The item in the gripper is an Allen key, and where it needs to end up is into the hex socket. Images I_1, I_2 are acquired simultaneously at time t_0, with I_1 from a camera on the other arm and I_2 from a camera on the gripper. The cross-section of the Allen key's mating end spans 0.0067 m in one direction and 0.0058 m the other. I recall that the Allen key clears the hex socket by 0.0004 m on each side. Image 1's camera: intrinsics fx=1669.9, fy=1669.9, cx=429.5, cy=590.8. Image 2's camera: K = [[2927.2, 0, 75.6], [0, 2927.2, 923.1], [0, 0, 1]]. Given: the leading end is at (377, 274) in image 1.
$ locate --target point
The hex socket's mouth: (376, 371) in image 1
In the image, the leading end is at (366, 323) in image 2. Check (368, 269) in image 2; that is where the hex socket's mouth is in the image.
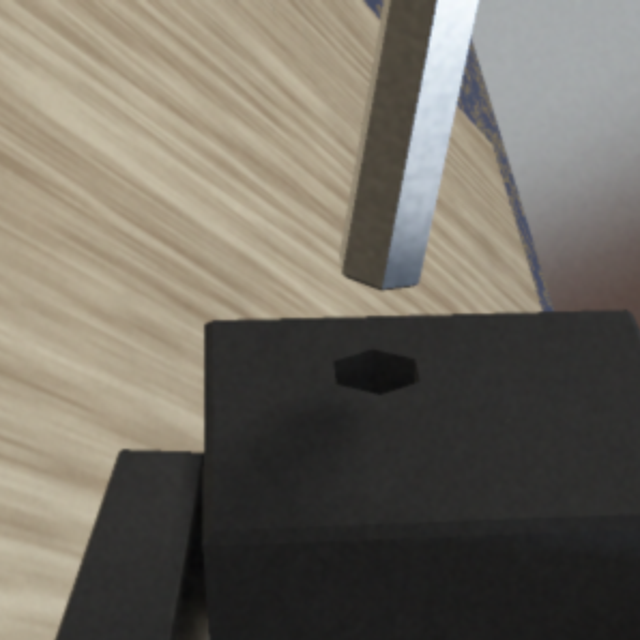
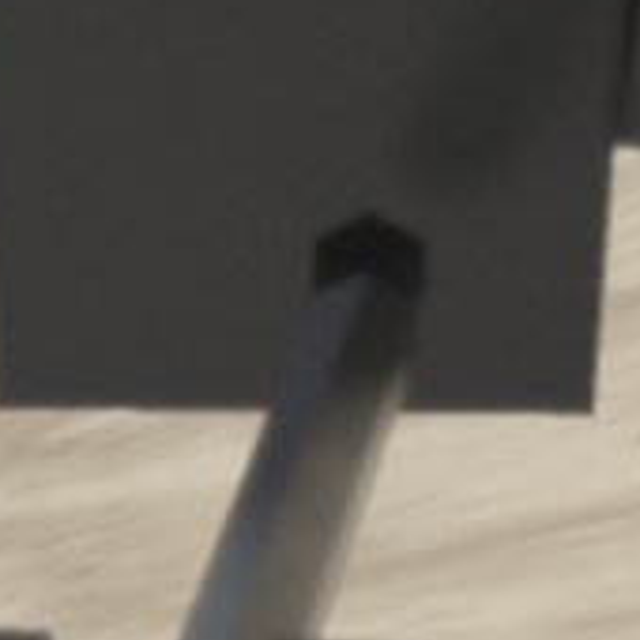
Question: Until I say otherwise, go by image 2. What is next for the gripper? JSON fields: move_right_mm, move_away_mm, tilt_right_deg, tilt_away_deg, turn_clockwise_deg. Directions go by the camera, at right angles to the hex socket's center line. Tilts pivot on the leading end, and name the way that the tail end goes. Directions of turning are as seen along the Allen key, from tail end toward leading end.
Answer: {"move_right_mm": -0.1, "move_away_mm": 2.4, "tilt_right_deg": 10, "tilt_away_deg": 0, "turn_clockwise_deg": -1}
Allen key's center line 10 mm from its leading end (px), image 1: (402, 145)
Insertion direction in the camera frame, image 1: [-0.03, 0.81, 0.59]
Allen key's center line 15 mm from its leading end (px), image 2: (308, 481)
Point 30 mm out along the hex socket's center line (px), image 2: (351, 587)
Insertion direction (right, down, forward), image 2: [0.10, -0.69, 0.71]
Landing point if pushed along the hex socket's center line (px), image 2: (371, 232)
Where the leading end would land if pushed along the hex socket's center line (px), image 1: (377, 386)
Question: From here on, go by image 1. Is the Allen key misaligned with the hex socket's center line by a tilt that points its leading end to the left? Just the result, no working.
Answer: Yes
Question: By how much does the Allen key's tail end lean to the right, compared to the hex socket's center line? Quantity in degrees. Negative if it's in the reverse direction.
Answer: 10
